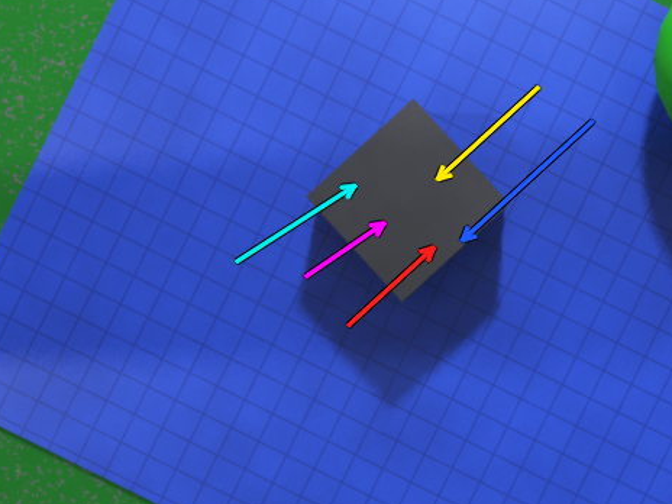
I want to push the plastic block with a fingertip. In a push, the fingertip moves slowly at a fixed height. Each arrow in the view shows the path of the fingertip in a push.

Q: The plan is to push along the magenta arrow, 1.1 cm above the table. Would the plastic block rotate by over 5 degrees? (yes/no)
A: no
